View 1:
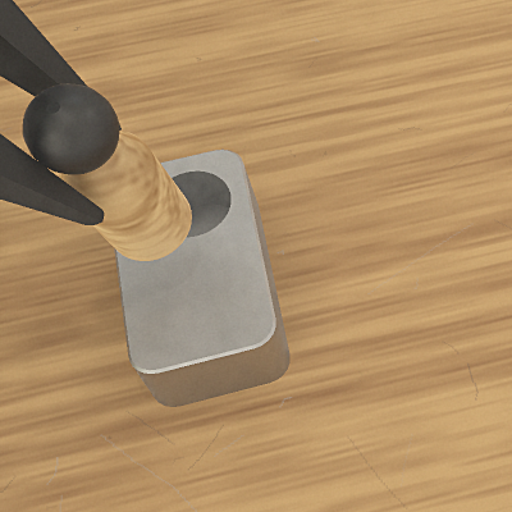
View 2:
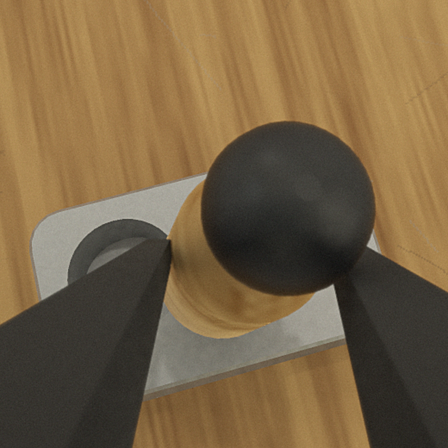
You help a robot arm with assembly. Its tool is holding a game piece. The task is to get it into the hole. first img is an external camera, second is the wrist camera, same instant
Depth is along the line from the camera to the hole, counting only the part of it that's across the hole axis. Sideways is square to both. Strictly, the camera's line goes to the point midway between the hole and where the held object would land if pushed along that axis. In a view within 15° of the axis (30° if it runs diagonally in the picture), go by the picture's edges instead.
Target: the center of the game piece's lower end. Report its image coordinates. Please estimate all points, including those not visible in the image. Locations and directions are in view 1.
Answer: [150, 222]
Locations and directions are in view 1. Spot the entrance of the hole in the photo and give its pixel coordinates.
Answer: [191, 203]
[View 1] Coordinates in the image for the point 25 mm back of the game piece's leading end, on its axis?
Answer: [120, 187]
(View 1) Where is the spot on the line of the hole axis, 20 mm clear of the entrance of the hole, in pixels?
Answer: [175, 167]
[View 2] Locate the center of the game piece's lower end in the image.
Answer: [221, 273]
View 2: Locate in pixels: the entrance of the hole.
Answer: [125, 275]
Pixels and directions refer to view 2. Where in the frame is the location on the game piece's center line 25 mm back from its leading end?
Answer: [242, 251]
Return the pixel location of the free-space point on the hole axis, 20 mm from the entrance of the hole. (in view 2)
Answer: [112, 258]
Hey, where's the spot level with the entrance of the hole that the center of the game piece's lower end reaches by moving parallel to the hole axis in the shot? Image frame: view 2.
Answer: [223, 291]
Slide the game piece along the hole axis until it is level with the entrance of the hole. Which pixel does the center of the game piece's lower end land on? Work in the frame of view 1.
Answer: [171, 262]
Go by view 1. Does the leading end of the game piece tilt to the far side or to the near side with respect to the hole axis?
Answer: Far side
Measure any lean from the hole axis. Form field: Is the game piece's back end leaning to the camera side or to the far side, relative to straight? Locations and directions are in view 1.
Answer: The back end leans 7.6° to the camera side.
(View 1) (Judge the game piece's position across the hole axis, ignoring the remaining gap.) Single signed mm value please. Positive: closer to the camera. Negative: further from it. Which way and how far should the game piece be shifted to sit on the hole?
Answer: -18
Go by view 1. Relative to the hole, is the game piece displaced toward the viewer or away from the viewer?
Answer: Toward the viewer
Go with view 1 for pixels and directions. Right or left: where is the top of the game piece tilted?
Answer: left
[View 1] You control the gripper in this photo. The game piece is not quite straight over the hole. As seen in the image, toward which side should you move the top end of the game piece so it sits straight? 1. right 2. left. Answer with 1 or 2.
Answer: 1
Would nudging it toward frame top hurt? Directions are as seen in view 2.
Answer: No
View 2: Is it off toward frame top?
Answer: No
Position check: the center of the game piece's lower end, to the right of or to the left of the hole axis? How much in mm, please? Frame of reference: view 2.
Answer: 22 mm right
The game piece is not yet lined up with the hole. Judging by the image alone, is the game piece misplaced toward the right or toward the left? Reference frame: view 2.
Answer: Toward the right
